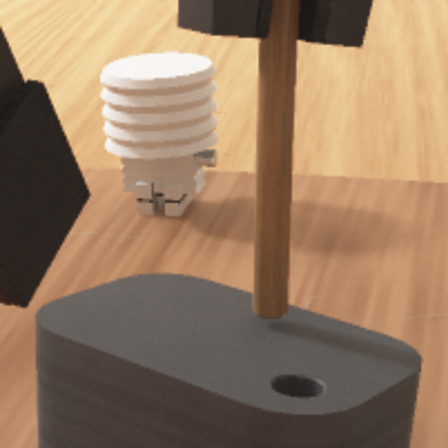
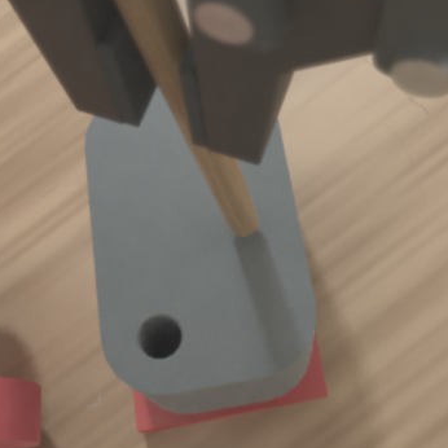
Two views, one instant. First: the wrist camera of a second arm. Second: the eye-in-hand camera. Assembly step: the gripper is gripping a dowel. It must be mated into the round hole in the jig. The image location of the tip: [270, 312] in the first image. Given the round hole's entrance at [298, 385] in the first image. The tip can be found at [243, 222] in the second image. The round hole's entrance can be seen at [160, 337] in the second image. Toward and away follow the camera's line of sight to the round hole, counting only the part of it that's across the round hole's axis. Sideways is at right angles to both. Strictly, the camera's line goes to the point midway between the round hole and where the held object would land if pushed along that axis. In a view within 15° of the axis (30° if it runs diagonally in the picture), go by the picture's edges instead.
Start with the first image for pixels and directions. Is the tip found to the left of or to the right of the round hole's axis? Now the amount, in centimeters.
0.49 cm left

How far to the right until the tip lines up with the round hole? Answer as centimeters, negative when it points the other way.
0.49

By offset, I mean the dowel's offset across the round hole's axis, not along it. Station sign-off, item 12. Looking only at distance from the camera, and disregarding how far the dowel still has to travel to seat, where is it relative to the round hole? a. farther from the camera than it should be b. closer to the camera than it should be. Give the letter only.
a

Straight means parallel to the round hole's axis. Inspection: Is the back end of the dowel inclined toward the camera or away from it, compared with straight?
The back end is inclined 3.8° toward the camera.

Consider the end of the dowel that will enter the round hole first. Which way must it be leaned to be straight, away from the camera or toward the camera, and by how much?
Toward the camera, 3.8°

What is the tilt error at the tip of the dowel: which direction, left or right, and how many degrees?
Right, 3.8°

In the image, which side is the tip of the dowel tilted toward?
Right
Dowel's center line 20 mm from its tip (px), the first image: [273, 189]
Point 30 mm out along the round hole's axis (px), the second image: [121, 291]
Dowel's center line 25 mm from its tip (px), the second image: [217, 162]
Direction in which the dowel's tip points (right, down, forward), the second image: [0.13, 0.38, 0.92]
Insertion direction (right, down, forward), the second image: [0.03, 0.38, 0.92]
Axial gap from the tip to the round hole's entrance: 0.18 cm
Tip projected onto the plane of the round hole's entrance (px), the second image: [244, 225]
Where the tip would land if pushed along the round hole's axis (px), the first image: [269, 323]
